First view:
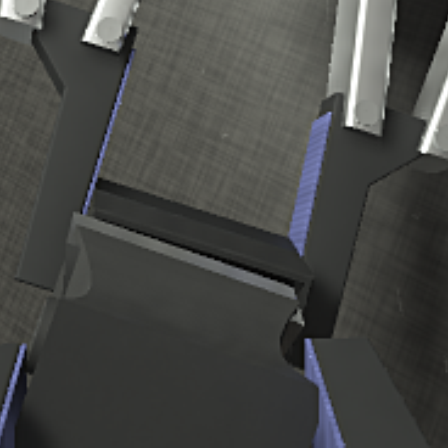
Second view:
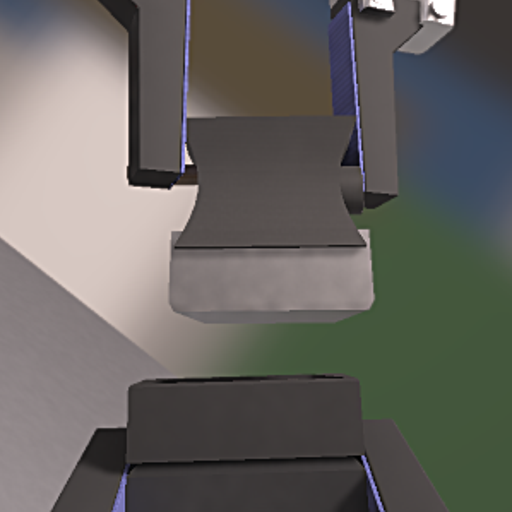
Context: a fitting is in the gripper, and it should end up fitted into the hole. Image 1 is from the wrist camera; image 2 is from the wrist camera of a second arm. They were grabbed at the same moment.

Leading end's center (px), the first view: (164, 299)
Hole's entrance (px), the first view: (185, 303)
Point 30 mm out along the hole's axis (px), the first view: (204, 387)
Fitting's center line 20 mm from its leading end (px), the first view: (165, 369)
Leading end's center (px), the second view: (270, 317)
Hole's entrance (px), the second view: (244, 378)
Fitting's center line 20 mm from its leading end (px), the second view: (268, 202)
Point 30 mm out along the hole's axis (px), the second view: (240, 200)
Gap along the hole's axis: 9.6 mm
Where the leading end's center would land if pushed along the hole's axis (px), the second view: (272, 378)
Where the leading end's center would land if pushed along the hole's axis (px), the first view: (161, 278)
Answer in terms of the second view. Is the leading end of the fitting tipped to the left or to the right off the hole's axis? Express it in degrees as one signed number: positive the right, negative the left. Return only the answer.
-1
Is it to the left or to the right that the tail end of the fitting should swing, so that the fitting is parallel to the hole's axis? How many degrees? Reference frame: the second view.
Left, 1°
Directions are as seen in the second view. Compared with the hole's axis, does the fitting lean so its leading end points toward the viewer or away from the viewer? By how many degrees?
Toward, 6°
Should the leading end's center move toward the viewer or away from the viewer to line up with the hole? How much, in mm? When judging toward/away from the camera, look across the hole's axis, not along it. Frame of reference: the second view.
Away, 2.4 mm
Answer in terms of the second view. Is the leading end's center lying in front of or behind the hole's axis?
In front
